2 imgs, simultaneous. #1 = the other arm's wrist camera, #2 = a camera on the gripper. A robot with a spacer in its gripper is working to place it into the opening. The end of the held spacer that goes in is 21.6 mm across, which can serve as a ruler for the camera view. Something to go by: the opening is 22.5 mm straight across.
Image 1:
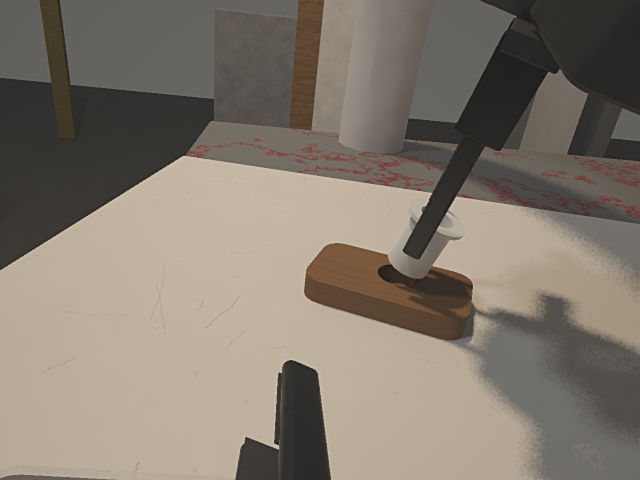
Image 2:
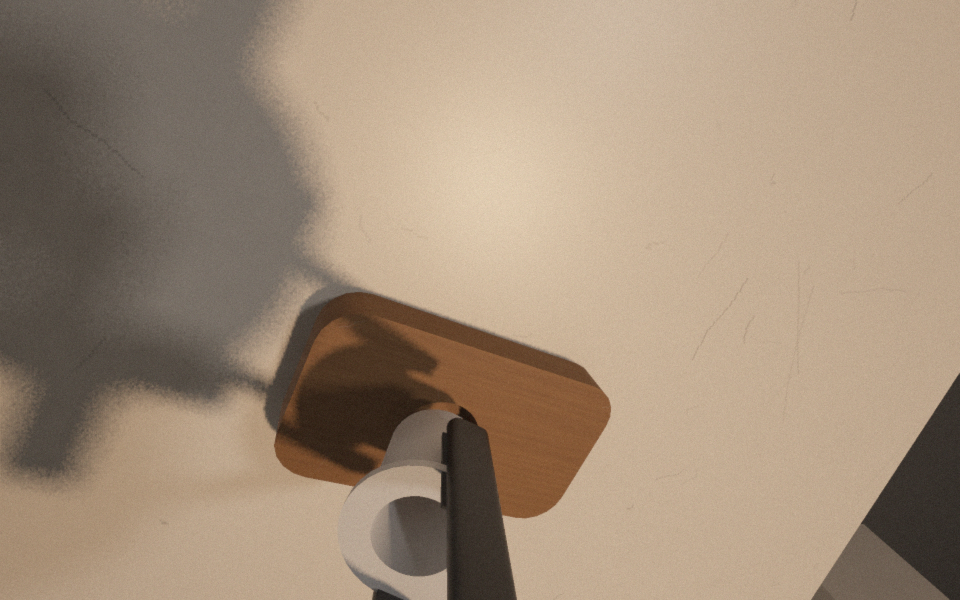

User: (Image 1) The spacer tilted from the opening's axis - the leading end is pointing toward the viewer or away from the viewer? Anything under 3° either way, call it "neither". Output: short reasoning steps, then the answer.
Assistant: Leading end at (407, 263)
10 mm back along its center line: (416, 249)
If it were straight, that would be at (410, 246)
The difference has a component of 0.6 px toward the viewer
At about 0.85 px/mm, that's 0.6 / 0.85 = 0.7 mm
Its rear end leans asin(0.7 / 10) = 4° that way, so its leading end points away from the viewer
=> Away

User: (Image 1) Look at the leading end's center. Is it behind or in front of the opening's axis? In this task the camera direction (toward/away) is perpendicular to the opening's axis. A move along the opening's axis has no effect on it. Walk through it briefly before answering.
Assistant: Image 1: leading end at (407, 263), opening at (398, 274)
Image 2: leading end at (435, 450), opening at (436, 439)
Let g be the gap along the axis, d the offset away from image 1's camera, and s the offset to the right in image 1
s ≈ 3.0 mm
In image 1 it looks 6.5 mm out along the axis: 0.88 g + 0.48 d = 6.5
In image 2 it looks -1.0 mm across the axis (right is positive): -0.51 d - 0.86 s = -1.0
Solving: g = 9.1 mm, d = -3.1 mm
=> In front

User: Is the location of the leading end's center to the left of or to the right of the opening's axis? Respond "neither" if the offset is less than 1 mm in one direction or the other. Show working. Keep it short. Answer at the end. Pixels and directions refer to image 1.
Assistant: Leading end at (407, 263), opening at (398, 274)
Gap along the axis ≈ 9.0 mm
Pushed straight in, it lands at (403, 278)
Its miss has a component of 5.8 px to the right
Scale that way ≈ 1.95 px/mm
Offset = 5.8 / 1.95 = 3.0 mm
=> Right

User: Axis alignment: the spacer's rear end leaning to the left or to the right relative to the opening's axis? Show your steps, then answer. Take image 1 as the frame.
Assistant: Leading end at (407, 263)
10 mm back along its center line: (416, 249)
If it were straight, that would be at (410, 246)
The difference has a component of 6.2 px to the right
At about 2.05 px/mm, that's 6.2 / 2.05 = 3.0 mm
Its rear end leans asin(3.0 / 10) = 17° that way, so its leading end points to the left
=> Right
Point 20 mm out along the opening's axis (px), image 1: (405, 240)
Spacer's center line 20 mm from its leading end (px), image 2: (424, 502)
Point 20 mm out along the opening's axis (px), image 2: (450, 495)
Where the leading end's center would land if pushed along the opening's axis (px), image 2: (429, 427)
